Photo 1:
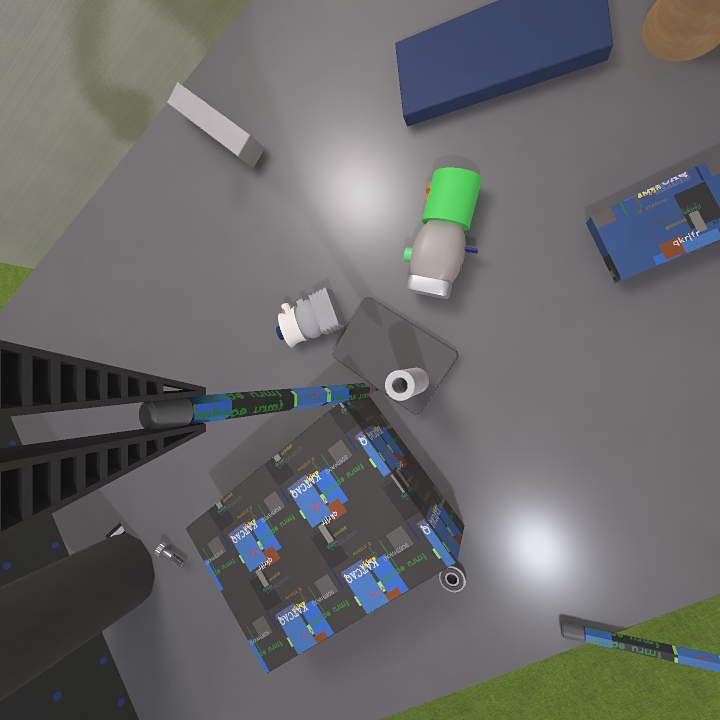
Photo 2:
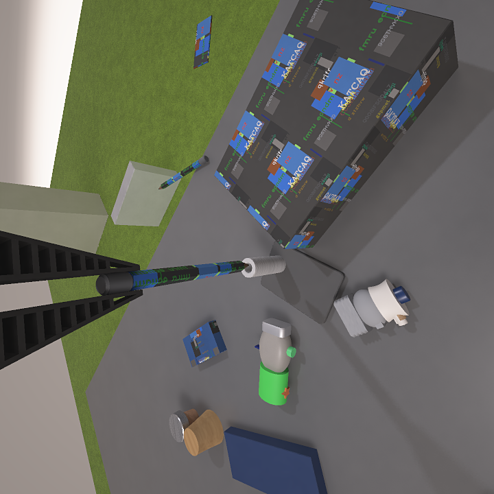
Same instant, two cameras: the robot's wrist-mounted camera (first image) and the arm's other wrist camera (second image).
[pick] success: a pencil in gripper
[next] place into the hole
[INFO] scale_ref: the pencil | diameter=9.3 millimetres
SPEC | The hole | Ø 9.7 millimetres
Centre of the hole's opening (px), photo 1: (399,385)
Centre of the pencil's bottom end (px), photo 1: (377,389)
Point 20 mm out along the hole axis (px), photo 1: (390,388)
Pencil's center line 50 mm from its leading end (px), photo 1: (323,395)
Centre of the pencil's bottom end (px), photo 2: (248,265)
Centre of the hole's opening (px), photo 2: (247,267)
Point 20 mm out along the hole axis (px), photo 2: (232,269)
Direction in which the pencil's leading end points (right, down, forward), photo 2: [0.48, 0.00, 0.88]
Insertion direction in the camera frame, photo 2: [0.67, -0.02, 0.74]
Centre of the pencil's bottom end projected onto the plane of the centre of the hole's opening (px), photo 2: (256,264)
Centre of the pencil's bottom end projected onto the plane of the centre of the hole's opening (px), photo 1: (382,388)
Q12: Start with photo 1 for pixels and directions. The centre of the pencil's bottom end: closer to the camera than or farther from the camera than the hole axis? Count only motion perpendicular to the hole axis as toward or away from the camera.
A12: Farther
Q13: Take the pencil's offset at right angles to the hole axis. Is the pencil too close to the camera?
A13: No.
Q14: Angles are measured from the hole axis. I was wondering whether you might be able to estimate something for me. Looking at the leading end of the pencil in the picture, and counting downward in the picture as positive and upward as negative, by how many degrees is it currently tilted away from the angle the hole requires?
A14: +5°
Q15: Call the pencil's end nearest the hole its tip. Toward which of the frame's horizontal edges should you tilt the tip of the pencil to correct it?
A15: Toward the top edge
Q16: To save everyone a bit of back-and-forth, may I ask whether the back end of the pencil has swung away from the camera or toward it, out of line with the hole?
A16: Away
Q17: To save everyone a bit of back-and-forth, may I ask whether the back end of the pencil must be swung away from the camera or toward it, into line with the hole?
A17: Toward
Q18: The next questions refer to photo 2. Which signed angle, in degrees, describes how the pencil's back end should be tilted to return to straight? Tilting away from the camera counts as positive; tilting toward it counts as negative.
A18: +13°
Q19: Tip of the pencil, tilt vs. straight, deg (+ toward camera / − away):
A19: -13°
